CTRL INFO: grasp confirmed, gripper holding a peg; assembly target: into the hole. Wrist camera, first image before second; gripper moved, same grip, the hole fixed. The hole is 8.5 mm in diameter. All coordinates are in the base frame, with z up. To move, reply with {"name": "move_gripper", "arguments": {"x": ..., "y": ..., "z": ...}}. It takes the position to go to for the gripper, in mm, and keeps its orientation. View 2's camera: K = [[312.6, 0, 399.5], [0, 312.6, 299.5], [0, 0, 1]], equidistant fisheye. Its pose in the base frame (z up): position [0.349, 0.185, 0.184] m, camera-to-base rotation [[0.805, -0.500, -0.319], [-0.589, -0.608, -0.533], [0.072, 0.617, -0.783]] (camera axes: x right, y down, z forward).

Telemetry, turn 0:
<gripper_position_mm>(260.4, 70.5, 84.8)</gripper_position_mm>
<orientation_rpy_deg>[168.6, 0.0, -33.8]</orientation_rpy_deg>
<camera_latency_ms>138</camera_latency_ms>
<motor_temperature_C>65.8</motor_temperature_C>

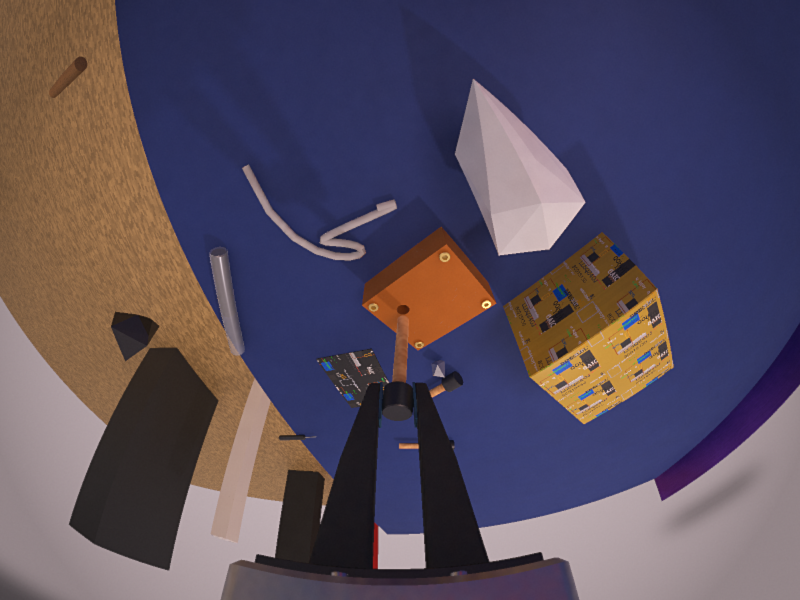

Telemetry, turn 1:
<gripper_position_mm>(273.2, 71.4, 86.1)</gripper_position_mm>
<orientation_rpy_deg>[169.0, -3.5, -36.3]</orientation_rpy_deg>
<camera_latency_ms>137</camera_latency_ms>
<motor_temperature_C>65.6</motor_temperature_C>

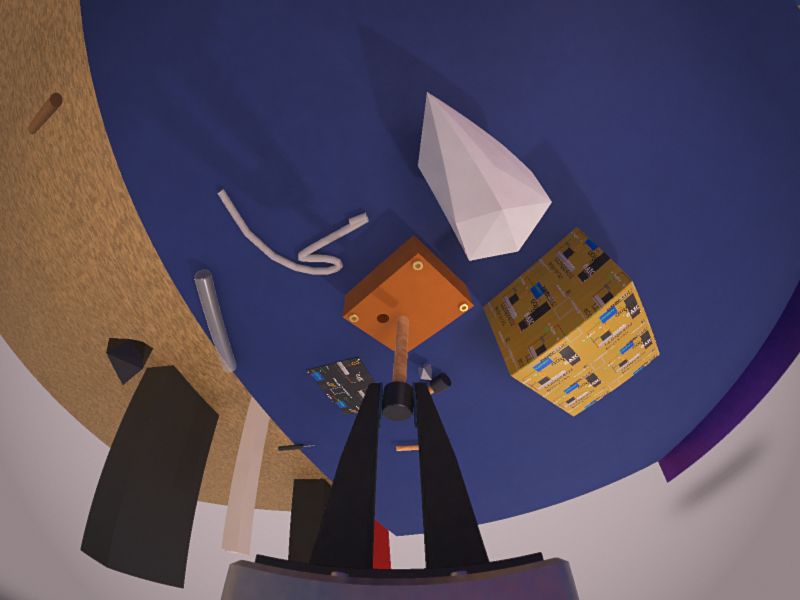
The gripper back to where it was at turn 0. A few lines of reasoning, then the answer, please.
Now at (273.2, 71.4, 86.1)
Move by (-12.8, -0.9, -1.3)
x: 273.2 - 12.8 = 260.4
y: 71.4 - 0.9 = 70.5
z: 86.1 - 1.3 = 84.8
Answer: {"name": "move_gripper", "arguments": {"x": 260.4, "y": 70.5, "z": 84.8}}
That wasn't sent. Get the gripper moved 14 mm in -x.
{"name": "move_gripper", "arguments": {"x": 259.2, "y": 71.4, "z": 86.1}}
